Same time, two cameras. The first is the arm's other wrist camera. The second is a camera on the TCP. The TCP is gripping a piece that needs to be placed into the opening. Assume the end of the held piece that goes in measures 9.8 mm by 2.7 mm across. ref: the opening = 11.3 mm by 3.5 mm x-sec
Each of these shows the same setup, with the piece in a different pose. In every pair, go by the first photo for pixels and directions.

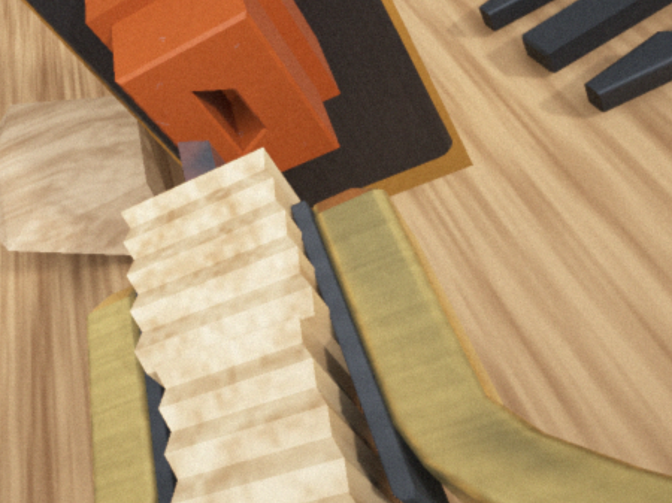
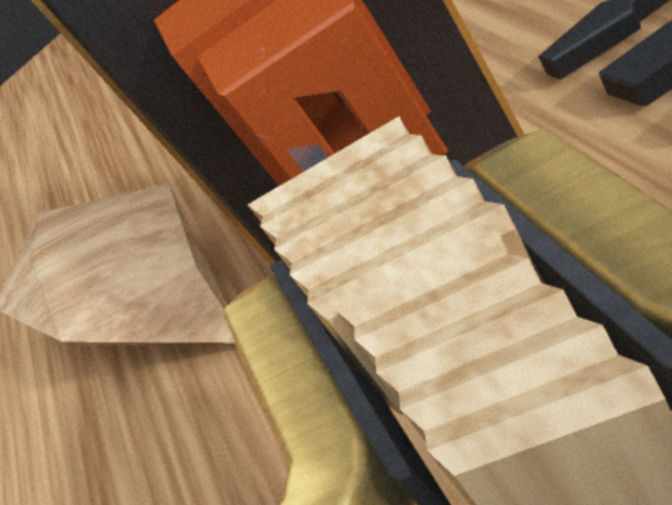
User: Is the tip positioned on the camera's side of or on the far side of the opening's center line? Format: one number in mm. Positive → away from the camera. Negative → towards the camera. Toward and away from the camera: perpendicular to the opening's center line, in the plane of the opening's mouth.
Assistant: 2.8
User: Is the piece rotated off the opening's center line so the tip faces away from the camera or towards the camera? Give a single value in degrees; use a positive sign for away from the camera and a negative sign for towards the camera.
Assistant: 2.5
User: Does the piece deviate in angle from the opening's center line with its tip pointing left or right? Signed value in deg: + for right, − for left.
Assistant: -2.3

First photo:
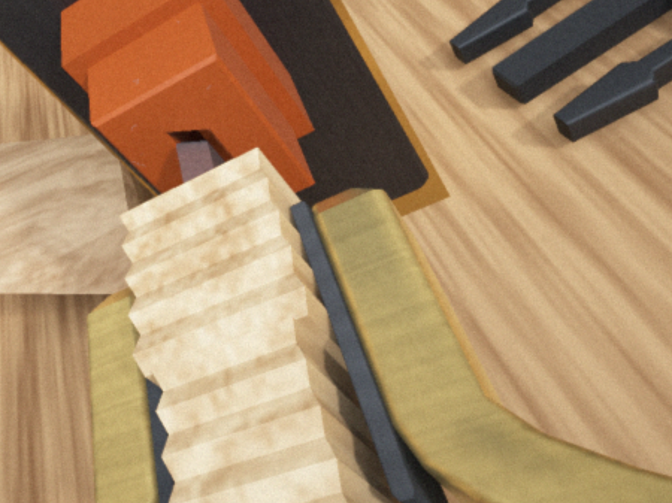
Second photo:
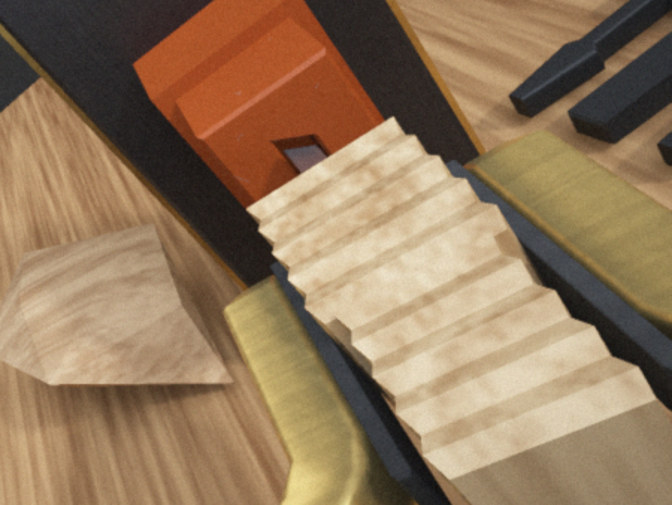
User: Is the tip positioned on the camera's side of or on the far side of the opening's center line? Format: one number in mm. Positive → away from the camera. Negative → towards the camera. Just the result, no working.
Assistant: 0.0
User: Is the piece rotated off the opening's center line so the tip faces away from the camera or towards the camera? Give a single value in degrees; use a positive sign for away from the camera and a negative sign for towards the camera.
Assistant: 0.0
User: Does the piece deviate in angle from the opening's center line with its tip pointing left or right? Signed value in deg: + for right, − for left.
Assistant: 0.0
